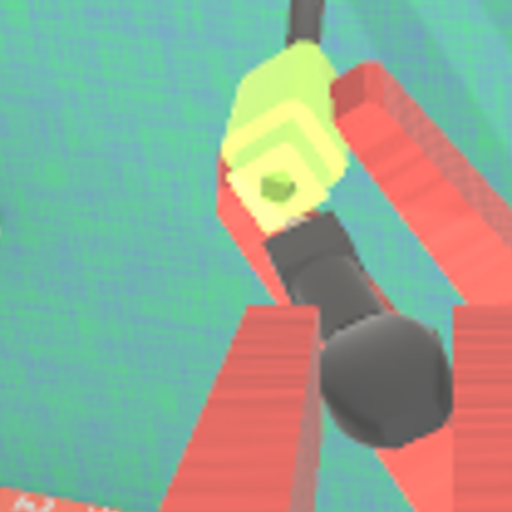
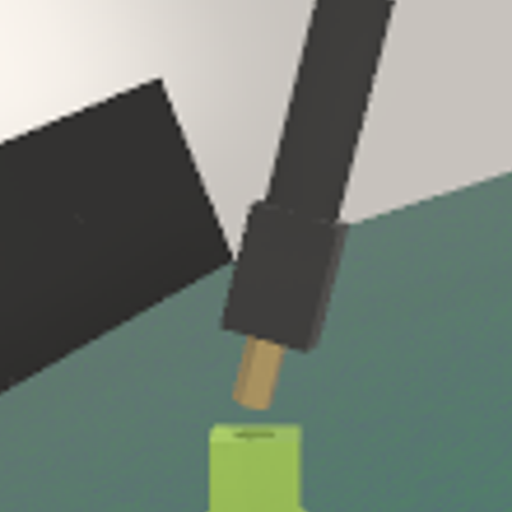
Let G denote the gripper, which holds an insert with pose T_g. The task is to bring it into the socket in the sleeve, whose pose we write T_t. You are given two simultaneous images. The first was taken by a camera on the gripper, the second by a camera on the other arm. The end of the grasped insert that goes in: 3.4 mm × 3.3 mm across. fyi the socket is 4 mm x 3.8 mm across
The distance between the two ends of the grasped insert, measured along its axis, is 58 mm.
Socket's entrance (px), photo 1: (277, 187)
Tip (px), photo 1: (296, 230)
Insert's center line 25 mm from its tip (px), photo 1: (338, 301)
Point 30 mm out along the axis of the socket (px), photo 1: (253, 306)
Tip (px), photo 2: (251, 404)
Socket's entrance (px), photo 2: (255, 434)
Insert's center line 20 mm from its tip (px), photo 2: (310, 174)
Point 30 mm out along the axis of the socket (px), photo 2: (253, 83)
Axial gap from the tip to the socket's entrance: 3.3 mm
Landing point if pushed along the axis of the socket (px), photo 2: (252, 443)
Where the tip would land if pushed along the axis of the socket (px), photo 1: (298, 218)
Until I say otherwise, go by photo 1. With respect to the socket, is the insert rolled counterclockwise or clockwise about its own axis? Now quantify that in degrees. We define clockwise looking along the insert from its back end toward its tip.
Unclear from this view: somewhere between 40° clockwise and 3° clockwise. A closer look or another angle would help.
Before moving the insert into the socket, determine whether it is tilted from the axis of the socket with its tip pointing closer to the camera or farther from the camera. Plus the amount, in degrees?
9° farther
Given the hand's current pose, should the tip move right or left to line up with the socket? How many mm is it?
2.6 mm left
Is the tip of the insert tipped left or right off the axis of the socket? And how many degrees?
11° left
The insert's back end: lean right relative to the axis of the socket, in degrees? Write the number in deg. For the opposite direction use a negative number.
+11
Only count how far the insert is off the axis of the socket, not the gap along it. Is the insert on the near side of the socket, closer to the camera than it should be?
No
